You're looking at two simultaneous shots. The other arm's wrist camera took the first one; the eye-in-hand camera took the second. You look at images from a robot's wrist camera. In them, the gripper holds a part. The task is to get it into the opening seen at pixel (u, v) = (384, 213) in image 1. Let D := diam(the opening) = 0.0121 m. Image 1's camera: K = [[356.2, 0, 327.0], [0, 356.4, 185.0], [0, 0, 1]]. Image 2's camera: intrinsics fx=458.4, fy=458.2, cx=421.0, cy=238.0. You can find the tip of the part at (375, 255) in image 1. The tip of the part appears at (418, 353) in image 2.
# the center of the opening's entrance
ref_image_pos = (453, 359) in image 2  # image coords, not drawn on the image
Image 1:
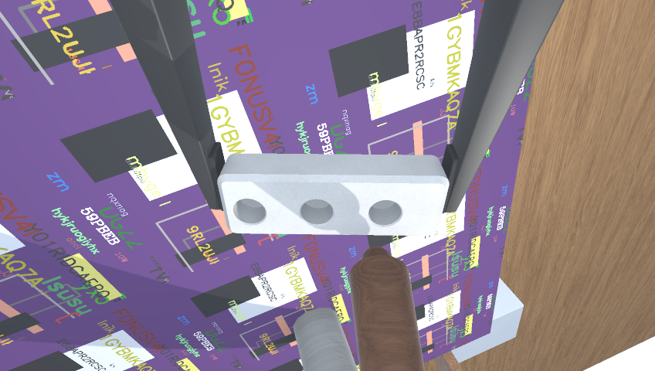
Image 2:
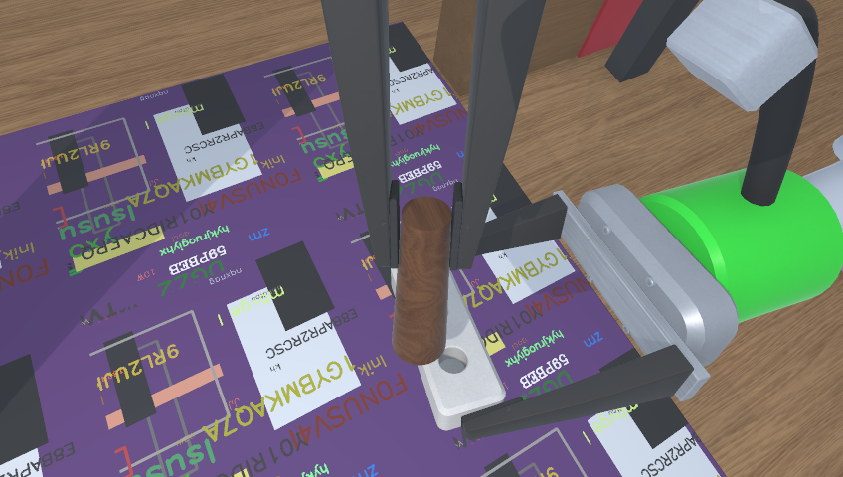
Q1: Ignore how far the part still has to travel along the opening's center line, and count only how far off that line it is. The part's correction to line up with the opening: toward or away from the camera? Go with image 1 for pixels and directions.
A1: Toward
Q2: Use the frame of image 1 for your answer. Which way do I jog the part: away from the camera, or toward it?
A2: toward
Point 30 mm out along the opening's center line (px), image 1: (396, 278)
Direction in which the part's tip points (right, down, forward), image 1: [0.01, -0.57, 0.82]
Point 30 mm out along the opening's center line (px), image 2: (458, 318)
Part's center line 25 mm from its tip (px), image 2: (420, 318)
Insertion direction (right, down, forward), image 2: [-0.02, 0.70, 0.72]
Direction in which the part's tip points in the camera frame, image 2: [-0.04, 0.69, 0.72]
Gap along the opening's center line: 0.0069 m
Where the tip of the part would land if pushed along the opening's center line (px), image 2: (418, 362)
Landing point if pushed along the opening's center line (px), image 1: (374, 242)
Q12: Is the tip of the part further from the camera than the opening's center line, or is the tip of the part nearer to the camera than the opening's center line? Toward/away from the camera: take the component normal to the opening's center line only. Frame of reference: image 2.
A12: Nearer
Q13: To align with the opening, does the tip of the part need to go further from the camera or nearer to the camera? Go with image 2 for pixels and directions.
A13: Further
